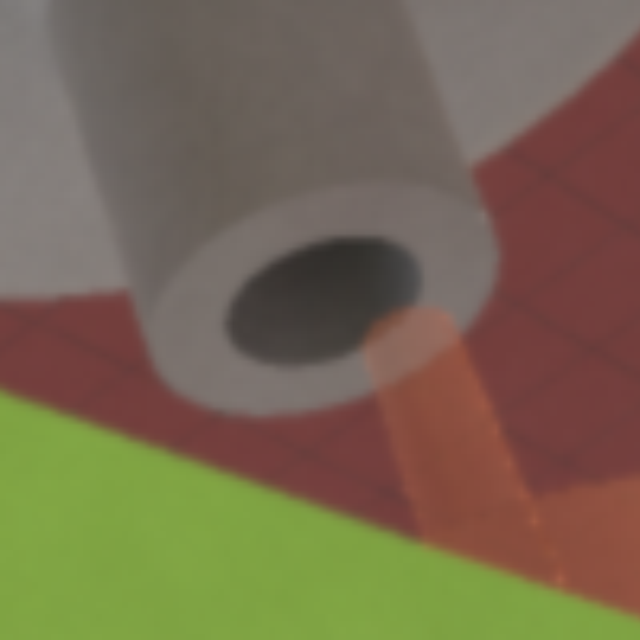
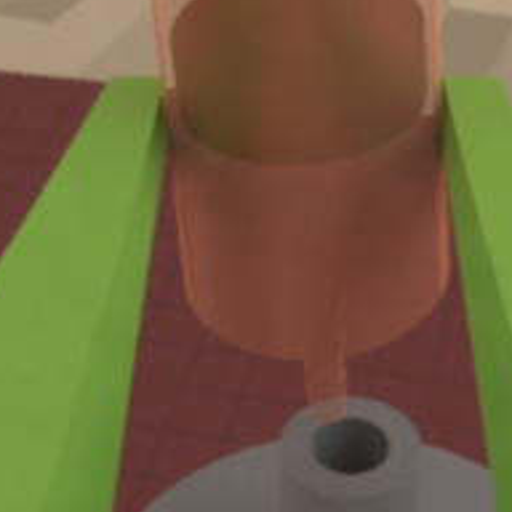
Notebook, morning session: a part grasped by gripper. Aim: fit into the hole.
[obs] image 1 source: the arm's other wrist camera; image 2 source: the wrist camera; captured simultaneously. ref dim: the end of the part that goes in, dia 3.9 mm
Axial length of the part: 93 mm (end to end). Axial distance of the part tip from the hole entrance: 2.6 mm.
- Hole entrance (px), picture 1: [324, 302]
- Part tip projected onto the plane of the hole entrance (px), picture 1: [385, 276]
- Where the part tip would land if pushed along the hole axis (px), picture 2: [328, 435]
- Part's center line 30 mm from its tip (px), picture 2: [304, 118]
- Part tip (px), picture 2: [328, 410]
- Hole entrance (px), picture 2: [350, 445]
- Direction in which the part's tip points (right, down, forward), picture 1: [-0.30, -0.84, 0.46]
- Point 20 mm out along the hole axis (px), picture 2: [351, 248]
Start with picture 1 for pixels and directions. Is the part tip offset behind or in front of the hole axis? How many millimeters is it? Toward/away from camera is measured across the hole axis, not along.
In front, 0.2 mm
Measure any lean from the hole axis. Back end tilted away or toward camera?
toward
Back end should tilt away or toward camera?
away
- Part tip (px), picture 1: [408, 338]
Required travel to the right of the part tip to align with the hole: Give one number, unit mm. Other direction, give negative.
-2.2
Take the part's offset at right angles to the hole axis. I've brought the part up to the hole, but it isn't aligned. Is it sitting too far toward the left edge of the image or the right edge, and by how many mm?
The right edge, 2.2 mm
